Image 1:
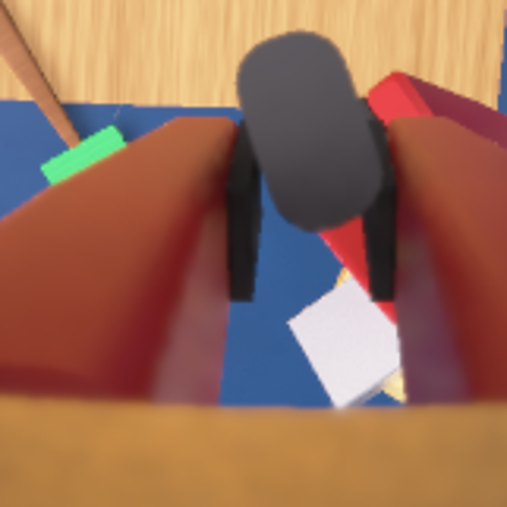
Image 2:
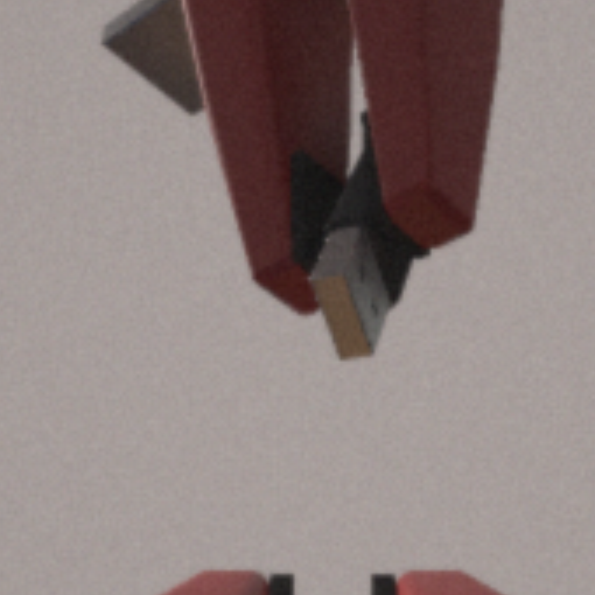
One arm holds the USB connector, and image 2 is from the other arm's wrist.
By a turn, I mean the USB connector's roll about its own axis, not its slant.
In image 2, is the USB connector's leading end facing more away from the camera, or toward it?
Toward
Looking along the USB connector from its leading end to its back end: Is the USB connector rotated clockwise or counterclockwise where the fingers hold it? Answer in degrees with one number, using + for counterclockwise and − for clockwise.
-18
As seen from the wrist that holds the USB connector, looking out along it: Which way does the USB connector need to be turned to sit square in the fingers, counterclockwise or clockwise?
Clockwise
